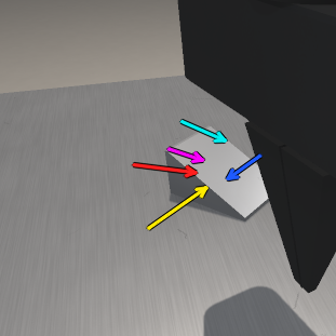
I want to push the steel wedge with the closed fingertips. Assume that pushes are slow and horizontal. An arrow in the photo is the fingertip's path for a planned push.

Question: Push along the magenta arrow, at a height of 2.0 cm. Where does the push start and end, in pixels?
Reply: From (169, 149) to (202, 160)

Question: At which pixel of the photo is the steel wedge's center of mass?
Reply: (215, 173)

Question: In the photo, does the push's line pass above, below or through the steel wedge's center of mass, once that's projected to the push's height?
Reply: Through it

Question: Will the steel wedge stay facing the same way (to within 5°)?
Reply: Yes
